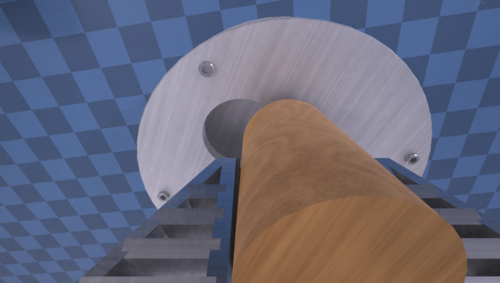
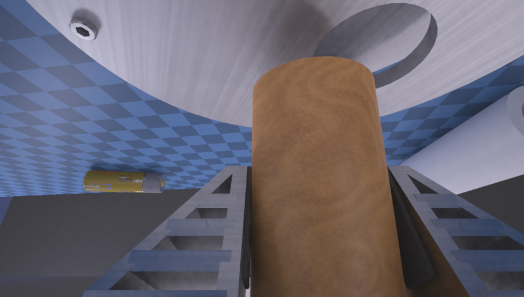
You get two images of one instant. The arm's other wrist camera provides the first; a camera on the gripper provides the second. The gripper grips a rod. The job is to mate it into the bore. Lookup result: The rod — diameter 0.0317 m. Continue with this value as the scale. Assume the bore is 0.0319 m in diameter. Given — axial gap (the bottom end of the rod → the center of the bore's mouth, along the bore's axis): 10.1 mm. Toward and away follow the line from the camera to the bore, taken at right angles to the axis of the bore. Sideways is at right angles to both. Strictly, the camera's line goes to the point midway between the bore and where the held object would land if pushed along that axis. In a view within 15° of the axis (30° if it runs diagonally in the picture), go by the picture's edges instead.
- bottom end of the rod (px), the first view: (286, 142)
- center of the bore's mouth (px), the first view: (241, 136)
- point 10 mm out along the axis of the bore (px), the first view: (240, 149)
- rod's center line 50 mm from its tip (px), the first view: (334, 264)
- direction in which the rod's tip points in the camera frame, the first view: [0.00, -0.37, 0.93]
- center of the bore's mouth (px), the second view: (369, 57)
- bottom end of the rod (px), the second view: (310, 94)
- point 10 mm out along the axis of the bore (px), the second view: (376, 86)
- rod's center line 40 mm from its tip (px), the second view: (320, 252)
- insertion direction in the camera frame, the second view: [-0.01, -0.92, 0.40]
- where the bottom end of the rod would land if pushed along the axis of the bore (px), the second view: (307, 65)
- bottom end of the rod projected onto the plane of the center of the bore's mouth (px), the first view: (283, 130)

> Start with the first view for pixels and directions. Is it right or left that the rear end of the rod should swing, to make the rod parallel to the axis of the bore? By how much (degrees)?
left, 1 degree

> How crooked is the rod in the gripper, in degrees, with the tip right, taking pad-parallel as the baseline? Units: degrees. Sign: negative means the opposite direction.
0

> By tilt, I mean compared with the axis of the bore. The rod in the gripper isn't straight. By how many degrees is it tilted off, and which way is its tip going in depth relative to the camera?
8°, tip away from the camera

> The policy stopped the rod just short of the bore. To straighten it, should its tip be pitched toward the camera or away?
Its tip should be pitched toward the camera.

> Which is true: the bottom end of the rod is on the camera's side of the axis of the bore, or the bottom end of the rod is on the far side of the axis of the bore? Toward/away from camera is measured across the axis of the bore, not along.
camera's side
